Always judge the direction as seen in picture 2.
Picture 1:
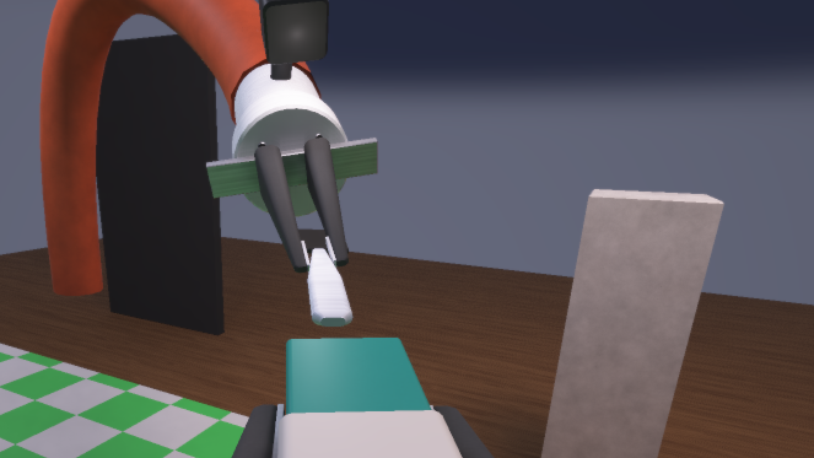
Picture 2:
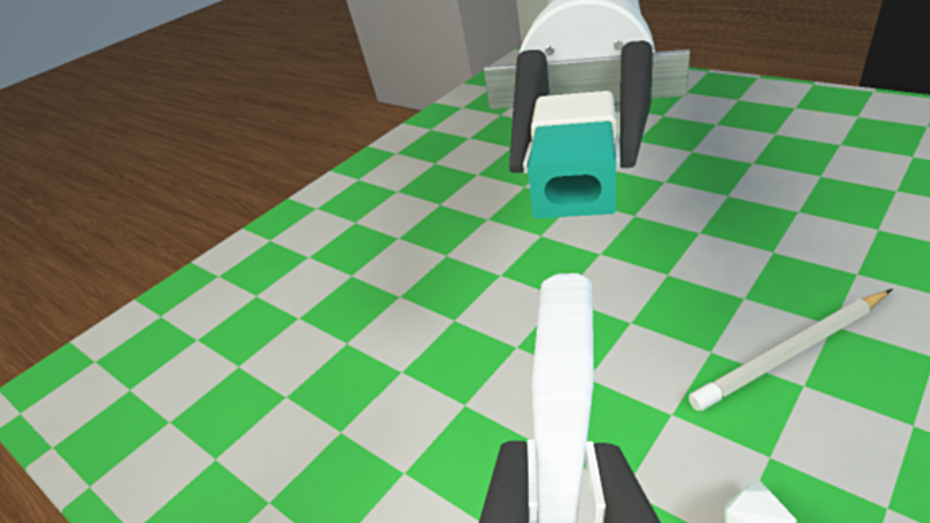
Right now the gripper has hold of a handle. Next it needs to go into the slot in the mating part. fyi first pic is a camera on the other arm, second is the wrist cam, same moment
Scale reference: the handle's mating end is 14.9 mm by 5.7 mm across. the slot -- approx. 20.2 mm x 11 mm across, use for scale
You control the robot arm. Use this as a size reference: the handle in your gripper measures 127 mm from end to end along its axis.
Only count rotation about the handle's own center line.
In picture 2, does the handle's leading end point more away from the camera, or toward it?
away
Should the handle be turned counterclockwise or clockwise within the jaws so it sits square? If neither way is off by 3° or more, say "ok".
clockwise
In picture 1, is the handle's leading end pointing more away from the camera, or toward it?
toward
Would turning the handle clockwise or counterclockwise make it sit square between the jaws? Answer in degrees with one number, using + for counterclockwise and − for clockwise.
-9
